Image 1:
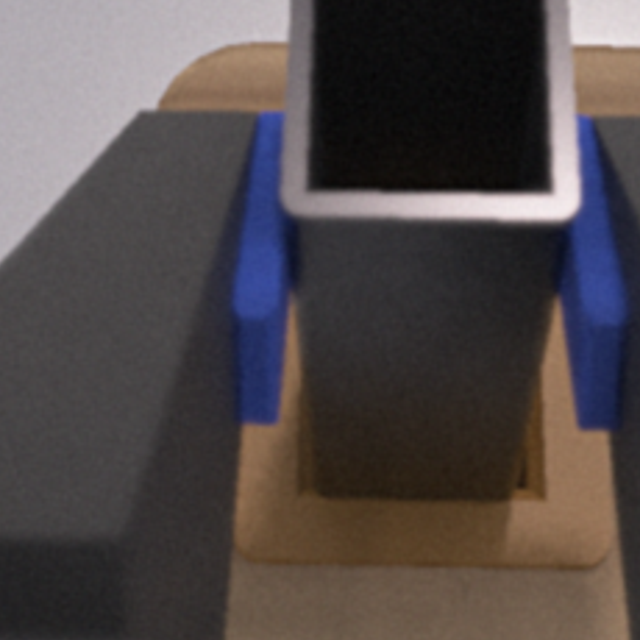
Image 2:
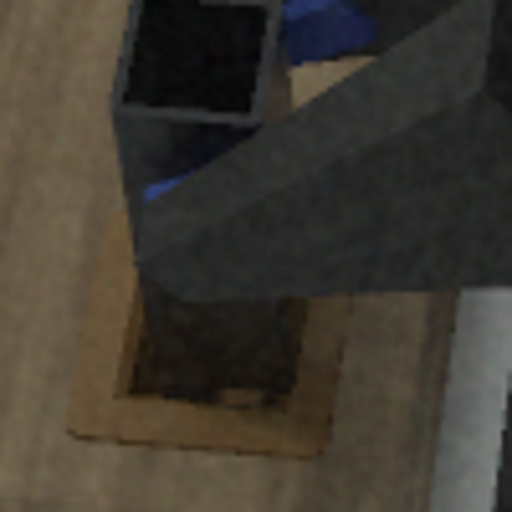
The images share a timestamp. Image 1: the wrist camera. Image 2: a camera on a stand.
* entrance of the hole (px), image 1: [421, 378]
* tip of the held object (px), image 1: [414, 399]
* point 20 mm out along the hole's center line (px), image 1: [426, 275]
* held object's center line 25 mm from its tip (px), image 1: [420, 271]
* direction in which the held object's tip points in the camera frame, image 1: [0.02, 0.54, 0.84]
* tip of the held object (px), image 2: [234, 325]
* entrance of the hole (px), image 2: [214, 329]
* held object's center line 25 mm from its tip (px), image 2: [216, 196]
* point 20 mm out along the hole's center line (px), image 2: [197, 227]
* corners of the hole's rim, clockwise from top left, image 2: [152, 257], [299, 269], [277, 401], [126, 389]
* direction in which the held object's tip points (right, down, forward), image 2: [0.03, 0.66, 0.75]
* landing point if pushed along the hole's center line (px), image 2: [235, 335]
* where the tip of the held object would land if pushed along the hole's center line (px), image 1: [413, 408]
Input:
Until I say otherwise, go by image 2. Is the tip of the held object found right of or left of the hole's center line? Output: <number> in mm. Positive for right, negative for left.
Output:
2.1
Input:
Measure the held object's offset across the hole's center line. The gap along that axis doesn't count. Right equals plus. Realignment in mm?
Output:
-2.1 mm
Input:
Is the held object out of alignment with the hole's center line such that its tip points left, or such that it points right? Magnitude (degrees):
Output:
1° left
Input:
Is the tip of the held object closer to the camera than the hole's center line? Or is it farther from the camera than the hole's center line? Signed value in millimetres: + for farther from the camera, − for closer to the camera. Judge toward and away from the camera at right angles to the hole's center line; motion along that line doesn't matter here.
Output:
-1.2
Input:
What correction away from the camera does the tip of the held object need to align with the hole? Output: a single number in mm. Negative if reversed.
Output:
1.2
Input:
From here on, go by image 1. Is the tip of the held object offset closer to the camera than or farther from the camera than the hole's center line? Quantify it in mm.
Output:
2.4 mm closer
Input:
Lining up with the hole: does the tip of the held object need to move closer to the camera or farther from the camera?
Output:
farther
